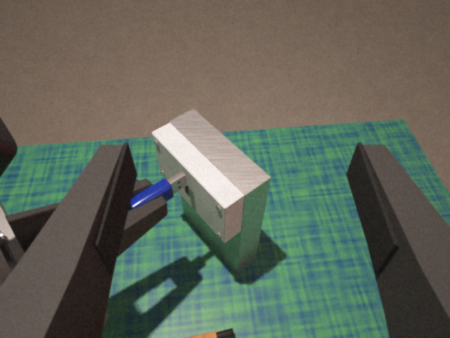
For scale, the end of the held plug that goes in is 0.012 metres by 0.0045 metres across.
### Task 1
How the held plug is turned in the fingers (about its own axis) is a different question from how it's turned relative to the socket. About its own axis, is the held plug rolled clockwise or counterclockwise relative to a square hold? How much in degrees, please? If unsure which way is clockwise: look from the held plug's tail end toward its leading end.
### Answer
0 degrees
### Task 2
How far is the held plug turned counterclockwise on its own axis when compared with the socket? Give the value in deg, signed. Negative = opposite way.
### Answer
0
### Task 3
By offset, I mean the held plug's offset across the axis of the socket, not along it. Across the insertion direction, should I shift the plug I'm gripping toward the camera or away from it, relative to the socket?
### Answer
I should shift it away from the camera.
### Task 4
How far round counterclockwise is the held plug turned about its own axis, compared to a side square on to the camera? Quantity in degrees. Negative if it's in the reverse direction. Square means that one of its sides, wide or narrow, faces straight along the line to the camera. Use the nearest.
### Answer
+34
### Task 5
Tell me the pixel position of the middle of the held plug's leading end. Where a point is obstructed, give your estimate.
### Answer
(184, 178)
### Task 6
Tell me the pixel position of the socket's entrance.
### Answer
(187, 189)
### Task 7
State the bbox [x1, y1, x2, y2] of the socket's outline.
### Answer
[184, 181, 189, 196]
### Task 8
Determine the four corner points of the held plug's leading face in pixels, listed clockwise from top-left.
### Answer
(181, 170), (186, 174), (187, 185), (183, 181)
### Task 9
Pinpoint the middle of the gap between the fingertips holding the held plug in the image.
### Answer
(158, 195)
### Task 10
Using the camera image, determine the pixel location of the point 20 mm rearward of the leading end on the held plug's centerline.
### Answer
(158, 194)
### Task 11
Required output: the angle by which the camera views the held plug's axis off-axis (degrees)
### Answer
72
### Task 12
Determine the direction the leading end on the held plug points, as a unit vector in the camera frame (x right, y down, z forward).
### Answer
[0.77, -0.49, 0.41]
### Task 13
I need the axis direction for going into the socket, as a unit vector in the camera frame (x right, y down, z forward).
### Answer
[0.77, -0.50, 0.41]
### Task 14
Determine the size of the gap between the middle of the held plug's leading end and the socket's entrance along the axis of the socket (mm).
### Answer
3.0
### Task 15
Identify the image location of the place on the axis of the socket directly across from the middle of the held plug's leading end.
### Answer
(183, 191)
